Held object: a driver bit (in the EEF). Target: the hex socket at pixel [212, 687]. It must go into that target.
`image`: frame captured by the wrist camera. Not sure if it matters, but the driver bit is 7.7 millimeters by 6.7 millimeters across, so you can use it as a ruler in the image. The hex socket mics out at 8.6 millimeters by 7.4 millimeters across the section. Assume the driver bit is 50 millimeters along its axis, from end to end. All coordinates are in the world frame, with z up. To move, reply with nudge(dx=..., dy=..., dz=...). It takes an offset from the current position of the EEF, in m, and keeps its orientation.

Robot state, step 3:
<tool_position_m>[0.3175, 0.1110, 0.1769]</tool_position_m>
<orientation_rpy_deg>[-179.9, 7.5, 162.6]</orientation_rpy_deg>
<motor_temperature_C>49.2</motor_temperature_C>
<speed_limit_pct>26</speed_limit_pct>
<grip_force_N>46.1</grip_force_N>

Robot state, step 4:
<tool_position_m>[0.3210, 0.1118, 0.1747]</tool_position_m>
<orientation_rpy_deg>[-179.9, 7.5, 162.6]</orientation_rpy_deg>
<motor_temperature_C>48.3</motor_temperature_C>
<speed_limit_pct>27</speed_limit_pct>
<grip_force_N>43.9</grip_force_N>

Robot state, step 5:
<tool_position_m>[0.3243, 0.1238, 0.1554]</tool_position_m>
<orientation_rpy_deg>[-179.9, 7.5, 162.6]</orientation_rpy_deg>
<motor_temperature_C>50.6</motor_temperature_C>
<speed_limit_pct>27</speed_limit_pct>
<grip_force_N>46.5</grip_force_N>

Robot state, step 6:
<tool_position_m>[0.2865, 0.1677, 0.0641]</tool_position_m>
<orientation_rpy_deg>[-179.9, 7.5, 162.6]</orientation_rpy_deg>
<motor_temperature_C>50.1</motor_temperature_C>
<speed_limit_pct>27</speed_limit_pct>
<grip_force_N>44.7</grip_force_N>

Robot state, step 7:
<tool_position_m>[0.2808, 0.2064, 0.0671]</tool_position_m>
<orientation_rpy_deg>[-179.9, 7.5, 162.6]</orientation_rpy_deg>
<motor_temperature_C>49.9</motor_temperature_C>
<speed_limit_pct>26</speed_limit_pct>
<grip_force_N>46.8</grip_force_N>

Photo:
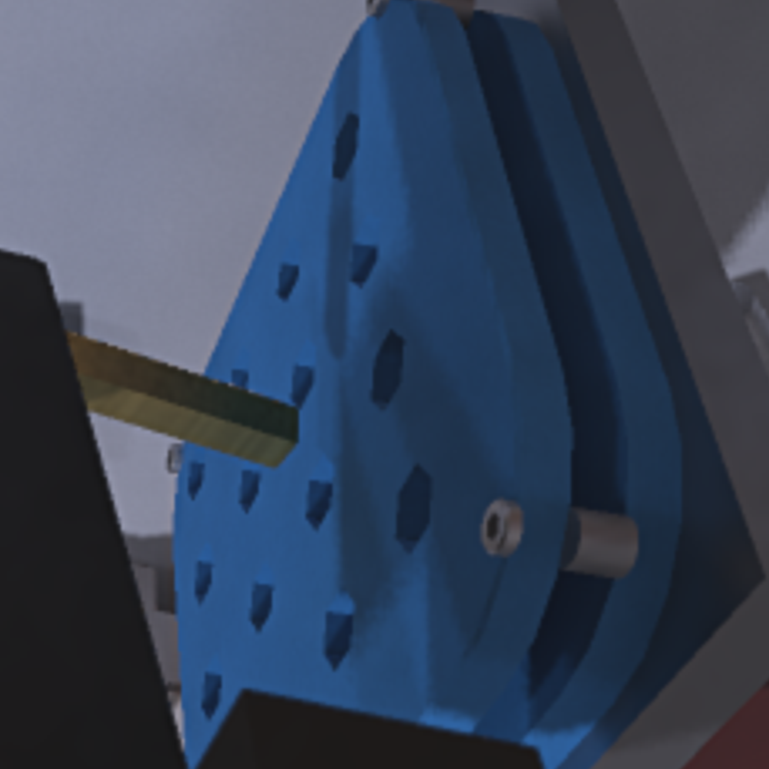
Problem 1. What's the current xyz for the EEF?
[0.2808, 0.2064, 0.0671]
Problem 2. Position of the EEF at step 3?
[0.3175, 0.1110, 0.1769]
